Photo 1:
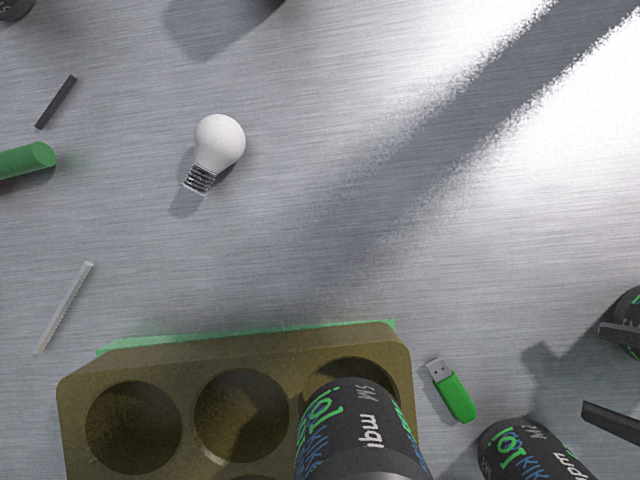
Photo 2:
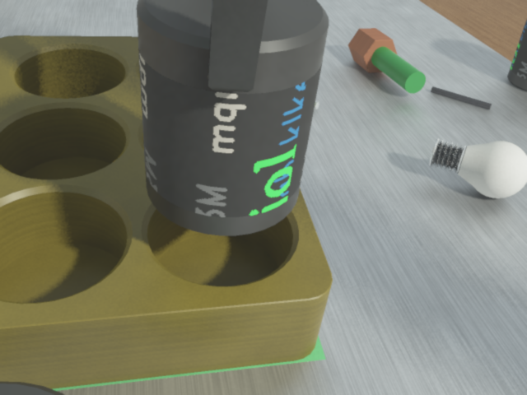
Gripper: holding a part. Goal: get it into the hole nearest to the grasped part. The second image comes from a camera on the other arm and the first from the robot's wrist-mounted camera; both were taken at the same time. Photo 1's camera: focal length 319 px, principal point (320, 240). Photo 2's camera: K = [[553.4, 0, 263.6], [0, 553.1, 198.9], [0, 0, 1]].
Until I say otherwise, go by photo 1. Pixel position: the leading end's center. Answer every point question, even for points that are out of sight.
(350, 426)

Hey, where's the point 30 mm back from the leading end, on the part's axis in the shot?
(358, 471)

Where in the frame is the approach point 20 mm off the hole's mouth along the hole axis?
(353, 428)

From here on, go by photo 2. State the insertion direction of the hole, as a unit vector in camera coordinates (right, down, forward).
[-0.10, 0.76, 0.65]

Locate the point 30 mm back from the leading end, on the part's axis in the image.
(227, 114)

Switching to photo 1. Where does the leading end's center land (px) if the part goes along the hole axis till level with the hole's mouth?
(347, 407)

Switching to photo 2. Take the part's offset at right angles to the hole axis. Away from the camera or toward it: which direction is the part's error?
Away from the camera.

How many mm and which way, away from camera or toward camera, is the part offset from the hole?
1 mm away from the camera.

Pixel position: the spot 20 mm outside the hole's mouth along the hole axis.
(223, 185)

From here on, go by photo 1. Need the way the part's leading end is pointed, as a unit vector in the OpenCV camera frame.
[-0.02, -0.03, 1.00]

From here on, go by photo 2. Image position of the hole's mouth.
(221, 226)

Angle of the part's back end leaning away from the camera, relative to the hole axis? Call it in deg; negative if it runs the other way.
0

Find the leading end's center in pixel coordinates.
(223, 186)

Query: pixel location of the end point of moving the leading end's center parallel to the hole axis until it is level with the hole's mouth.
(221, 224)

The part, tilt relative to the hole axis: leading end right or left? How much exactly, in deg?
0°

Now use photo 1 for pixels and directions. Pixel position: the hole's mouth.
(349, 406)
